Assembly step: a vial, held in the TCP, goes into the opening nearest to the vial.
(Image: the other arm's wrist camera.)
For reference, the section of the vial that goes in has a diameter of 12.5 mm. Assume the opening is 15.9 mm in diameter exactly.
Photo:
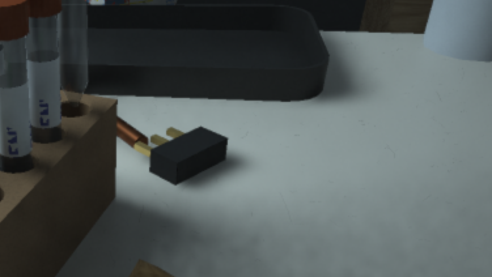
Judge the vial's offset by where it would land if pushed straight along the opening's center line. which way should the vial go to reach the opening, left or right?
left
